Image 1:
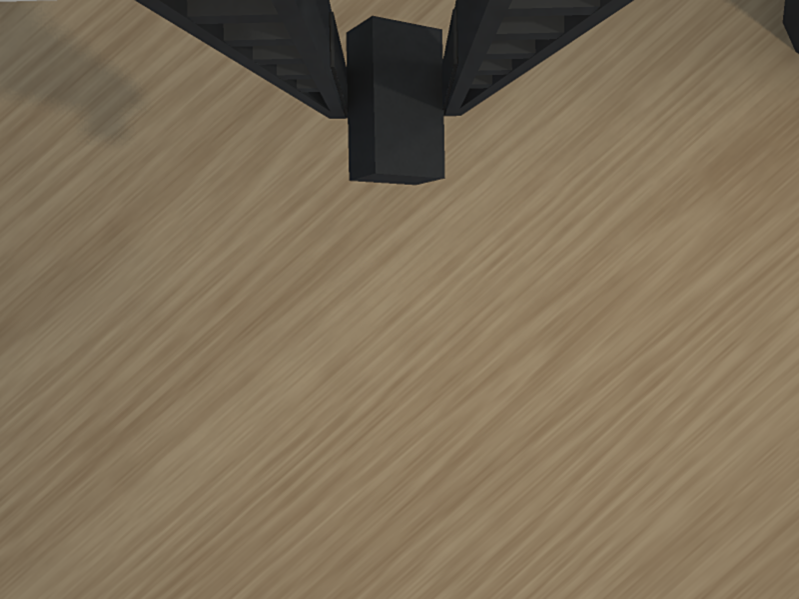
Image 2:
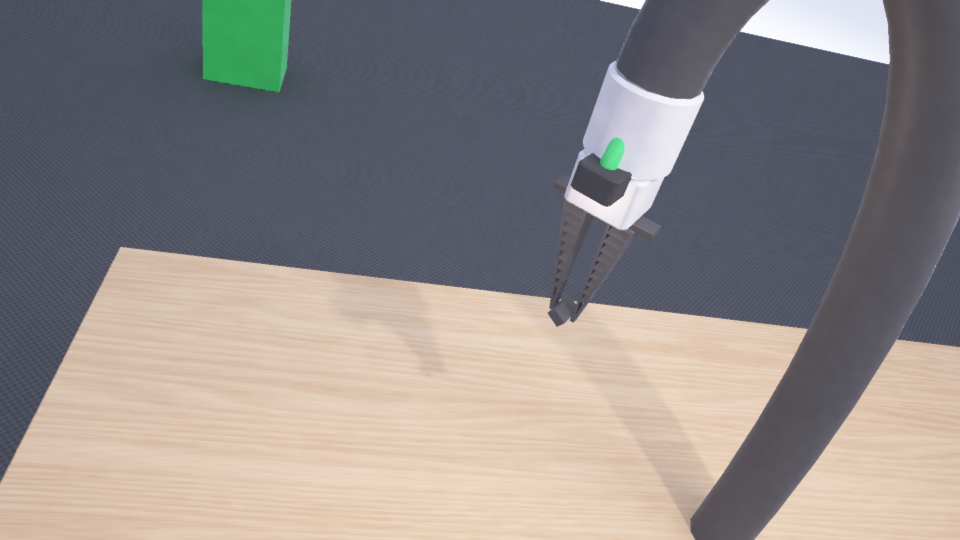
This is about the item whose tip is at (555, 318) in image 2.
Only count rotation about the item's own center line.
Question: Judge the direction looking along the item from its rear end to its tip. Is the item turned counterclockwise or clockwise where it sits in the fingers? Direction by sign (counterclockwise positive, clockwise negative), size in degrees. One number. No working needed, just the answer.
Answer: 32
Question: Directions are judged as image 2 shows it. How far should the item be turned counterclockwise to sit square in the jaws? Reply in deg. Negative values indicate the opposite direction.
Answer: 32
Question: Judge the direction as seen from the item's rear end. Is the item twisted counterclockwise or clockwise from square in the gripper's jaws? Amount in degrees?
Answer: 32° counterclockwise
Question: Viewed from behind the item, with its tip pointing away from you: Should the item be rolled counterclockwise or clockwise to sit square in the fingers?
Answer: clockwise
